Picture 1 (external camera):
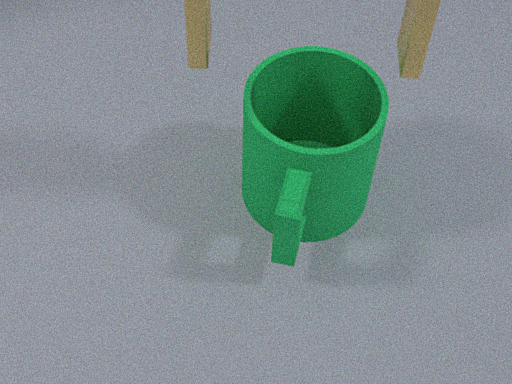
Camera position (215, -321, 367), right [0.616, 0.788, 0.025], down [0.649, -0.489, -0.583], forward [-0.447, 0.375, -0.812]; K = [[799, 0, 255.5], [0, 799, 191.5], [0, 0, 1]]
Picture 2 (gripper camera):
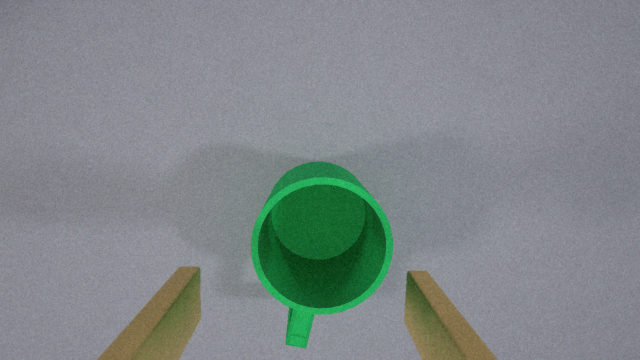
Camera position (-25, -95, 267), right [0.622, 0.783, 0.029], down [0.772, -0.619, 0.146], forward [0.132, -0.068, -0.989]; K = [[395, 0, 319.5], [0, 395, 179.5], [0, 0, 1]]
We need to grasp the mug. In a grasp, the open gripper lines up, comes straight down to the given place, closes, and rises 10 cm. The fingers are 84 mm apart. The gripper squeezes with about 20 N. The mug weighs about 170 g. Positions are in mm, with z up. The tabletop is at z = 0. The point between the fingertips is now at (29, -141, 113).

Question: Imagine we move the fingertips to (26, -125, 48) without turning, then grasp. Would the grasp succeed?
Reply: Yes.

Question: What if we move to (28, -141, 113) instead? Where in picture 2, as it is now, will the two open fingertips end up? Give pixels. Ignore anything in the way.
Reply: (199, 292) and (404, 296)
